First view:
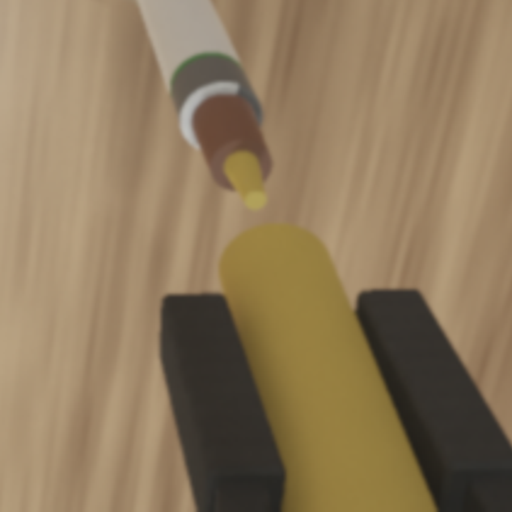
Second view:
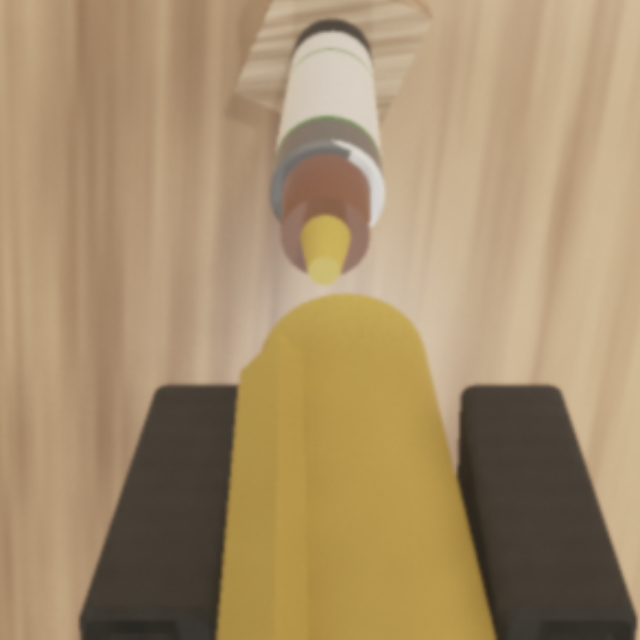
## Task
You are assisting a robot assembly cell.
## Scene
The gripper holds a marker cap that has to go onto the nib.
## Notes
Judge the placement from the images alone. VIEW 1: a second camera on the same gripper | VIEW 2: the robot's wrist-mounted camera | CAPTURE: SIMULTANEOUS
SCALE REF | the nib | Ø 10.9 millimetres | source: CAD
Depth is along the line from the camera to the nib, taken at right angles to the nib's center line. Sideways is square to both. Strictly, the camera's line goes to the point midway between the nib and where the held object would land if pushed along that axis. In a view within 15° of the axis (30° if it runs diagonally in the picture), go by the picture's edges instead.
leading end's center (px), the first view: (274, 267)
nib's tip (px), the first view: (255, 200)
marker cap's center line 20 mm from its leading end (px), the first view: (320, 406)
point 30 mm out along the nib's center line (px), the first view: (330, 381)
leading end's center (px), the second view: (342, 365)
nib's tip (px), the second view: (324, 271)
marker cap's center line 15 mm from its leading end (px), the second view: (353, 480)
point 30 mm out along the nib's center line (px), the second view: (316, 467)
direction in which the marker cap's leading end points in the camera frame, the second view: [-0.07, -0.32, 0.94]
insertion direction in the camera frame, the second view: [-0.02, -0.33, 0.94]
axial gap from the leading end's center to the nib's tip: 15 mm
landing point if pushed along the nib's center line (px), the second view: (342, 285)
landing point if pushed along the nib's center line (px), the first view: (243, 191)
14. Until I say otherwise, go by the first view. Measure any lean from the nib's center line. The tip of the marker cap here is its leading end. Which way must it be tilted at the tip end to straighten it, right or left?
left
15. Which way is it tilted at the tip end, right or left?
right
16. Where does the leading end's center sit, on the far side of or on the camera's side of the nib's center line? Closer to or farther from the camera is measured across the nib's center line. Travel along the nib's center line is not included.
camera's side
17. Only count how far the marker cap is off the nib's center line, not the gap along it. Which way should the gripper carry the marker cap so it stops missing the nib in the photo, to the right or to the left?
It should carry it to the right.
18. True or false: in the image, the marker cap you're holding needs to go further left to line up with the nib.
False
